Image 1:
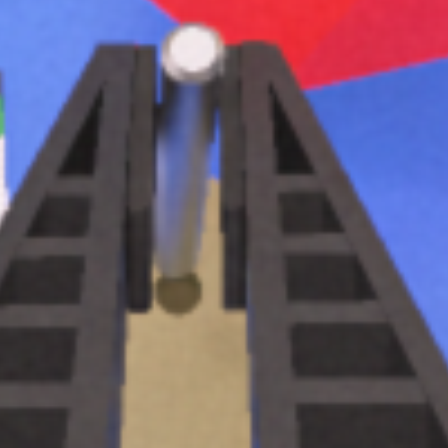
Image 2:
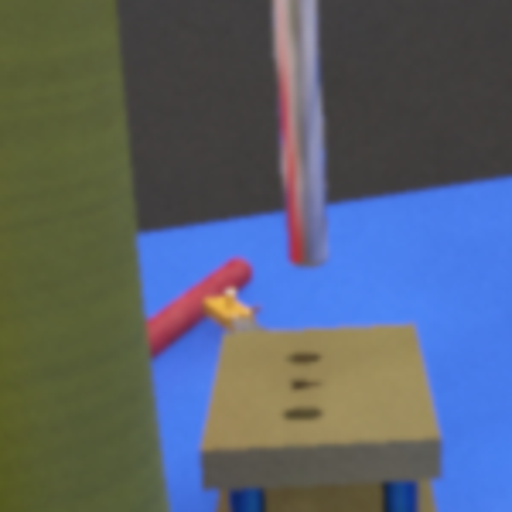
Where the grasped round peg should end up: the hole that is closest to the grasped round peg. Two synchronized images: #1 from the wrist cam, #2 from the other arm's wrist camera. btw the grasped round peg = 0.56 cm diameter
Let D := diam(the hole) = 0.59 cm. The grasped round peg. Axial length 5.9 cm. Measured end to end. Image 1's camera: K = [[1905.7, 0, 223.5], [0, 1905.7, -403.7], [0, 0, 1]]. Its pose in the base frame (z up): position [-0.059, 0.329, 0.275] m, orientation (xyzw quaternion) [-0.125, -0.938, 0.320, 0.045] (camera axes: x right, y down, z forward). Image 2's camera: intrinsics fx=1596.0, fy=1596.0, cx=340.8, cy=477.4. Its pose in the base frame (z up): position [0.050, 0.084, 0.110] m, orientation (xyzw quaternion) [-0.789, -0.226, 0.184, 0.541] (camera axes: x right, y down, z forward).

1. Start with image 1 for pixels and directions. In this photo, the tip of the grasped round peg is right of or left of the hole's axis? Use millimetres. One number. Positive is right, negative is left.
-0.2
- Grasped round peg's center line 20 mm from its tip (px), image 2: [300, 114]
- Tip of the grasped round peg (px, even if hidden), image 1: [174, 254]
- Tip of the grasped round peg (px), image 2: [308, 265]
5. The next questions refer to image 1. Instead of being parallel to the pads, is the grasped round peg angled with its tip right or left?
Left
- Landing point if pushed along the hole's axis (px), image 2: [316, 409]
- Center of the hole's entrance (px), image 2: [302, 414]
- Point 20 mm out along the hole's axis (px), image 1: [175, 233]
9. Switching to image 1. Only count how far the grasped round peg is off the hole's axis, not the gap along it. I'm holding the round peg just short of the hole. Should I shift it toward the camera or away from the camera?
I should shift it away from the camera.
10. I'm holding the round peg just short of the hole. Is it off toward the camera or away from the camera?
It's off toward the camera.
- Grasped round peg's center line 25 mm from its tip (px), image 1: [181, 179]
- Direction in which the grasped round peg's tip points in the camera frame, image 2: [0.05, 0.95, 0.29]
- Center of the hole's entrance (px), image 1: [178, 290]
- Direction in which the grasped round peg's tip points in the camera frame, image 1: [-0.05, 0.58, 0.81]
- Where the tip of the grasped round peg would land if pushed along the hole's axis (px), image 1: [177, 311]
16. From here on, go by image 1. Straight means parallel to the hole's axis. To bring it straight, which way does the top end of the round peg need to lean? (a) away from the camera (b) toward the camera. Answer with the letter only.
a
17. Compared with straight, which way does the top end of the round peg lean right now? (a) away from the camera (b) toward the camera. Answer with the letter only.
b
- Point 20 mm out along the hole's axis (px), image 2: [294, 273]
